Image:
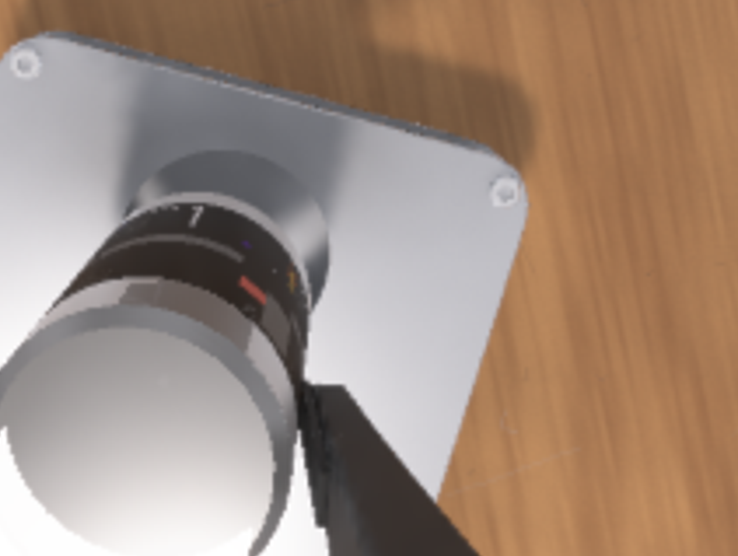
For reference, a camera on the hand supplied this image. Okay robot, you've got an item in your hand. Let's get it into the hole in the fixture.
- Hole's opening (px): (223, 255)
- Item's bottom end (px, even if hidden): (200, 297)
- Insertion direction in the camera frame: [0.06, -0.17, 0.98]
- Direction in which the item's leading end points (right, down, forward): [0.13, -0.18, 0.98]

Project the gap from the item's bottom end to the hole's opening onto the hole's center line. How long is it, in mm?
Can't tell exactly from nearly end-on: about 1 to 25 mm. A side view would help.
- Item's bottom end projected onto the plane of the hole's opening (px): (204, 272)

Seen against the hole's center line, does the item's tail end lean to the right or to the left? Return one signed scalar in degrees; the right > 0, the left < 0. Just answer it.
-4

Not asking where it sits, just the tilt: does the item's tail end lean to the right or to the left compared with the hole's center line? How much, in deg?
Left, 4°

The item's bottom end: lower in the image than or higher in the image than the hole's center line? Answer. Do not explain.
Lower

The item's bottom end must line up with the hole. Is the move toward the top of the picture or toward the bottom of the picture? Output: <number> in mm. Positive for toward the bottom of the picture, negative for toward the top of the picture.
-3.3

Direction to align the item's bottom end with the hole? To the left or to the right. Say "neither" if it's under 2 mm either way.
Right

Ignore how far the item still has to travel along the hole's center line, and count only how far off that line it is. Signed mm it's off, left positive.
3.4 mm
